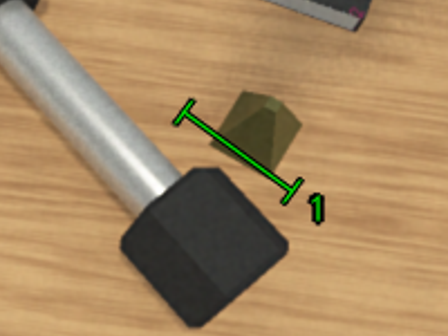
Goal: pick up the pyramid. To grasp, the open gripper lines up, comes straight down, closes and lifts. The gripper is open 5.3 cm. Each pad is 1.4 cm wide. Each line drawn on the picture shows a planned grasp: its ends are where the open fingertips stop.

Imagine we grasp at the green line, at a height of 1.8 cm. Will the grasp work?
No.
